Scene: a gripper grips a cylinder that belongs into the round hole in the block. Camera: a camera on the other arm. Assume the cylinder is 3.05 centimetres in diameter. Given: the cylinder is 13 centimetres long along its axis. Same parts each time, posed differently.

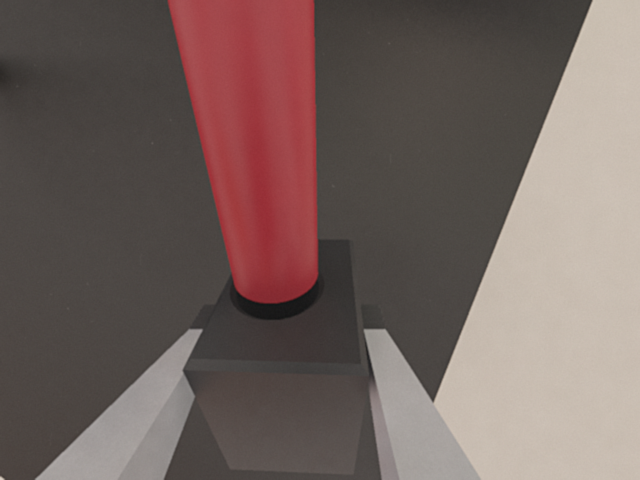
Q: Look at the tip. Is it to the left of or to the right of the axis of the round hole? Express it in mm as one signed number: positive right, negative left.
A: 0.0
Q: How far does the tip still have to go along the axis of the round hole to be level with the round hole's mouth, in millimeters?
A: 3.4 mm

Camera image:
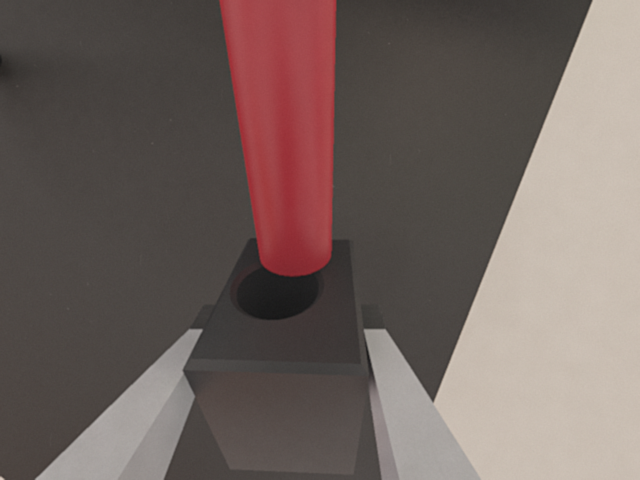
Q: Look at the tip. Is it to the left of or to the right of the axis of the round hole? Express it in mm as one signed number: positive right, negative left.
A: 8.3
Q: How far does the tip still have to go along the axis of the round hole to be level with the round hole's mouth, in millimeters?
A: 0.1 mm

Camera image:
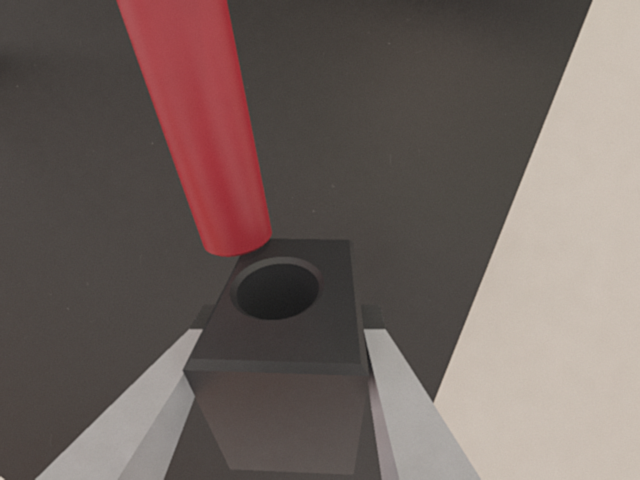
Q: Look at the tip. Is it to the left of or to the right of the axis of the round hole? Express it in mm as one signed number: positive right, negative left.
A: -12.4
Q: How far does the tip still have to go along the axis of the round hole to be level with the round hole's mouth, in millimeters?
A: 2.2 mm

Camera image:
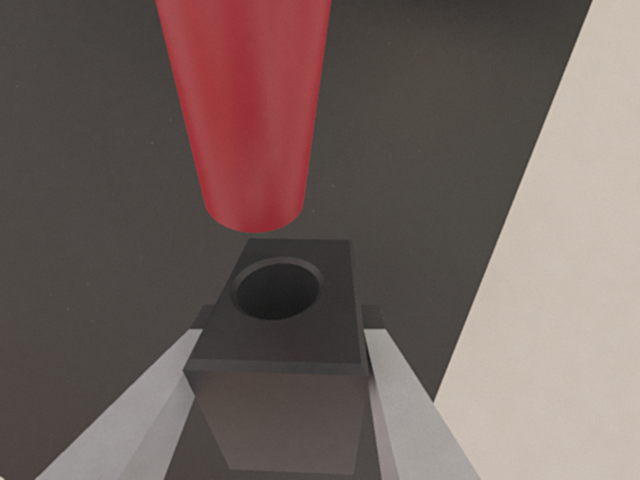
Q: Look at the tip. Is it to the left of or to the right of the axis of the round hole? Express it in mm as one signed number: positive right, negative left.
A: -3.7
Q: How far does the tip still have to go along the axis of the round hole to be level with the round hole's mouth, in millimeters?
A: 32.8 mm

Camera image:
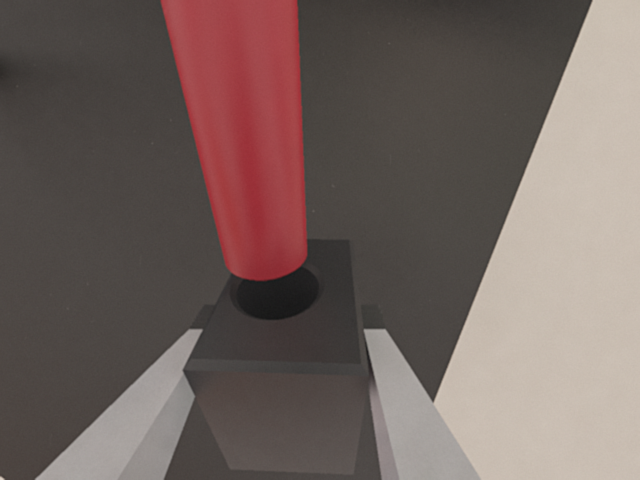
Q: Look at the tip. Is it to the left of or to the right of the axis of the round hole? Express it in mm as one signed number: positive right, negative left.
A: -2.6
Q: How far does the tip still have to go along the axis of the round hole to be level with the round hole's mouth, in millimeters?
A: 8.1 mm

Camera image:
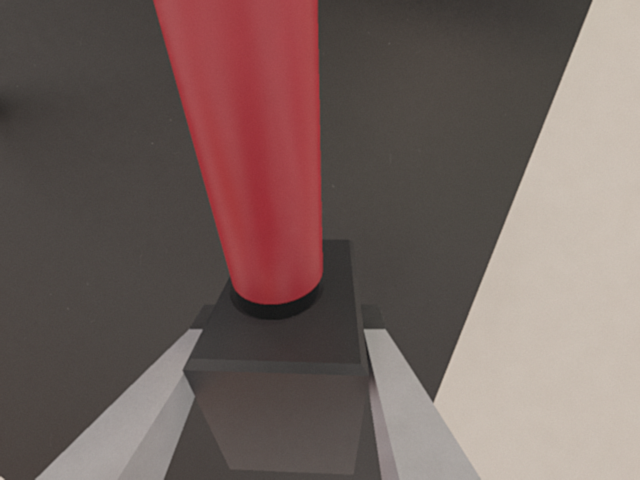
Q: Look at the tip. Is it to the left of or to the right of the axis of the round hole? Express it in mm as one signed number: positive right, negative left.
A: 0.7
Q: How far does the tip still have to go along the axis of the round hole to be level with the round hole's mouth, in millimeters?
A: 9.0 mm

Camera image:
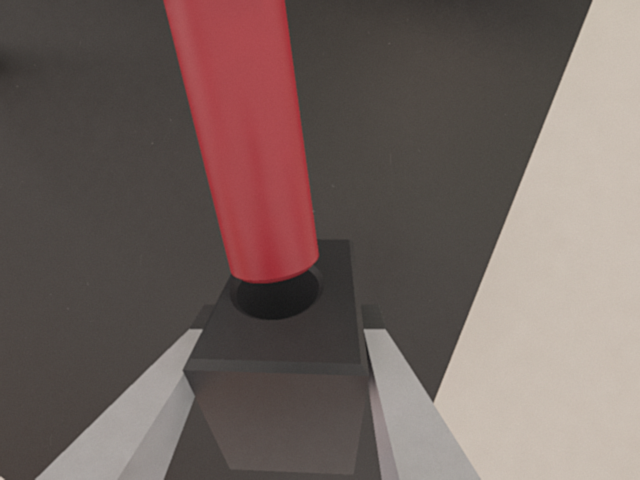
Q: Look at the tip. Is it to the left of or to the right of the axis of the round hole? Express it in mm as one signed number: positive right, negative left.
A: 0.3
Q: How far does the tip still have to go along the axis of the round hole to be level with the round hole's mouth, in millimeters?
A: 10.7 mm

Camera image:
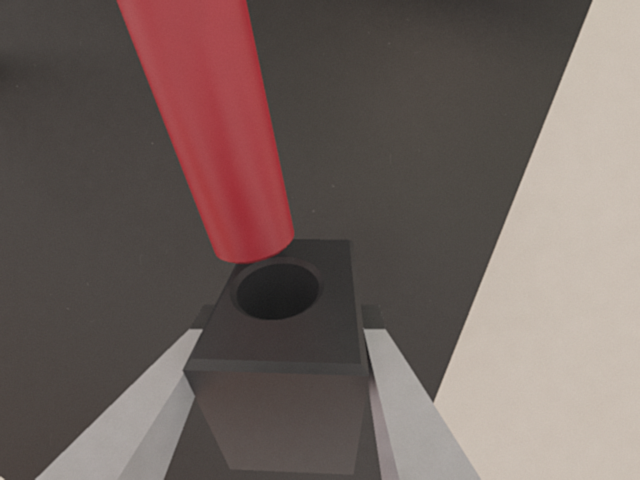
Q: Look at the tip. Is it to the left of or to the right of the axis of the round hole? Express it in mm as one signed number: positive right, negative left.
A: -5.9
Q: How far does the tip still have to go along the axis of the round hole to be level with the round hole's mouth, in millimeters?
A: 11.5 mm
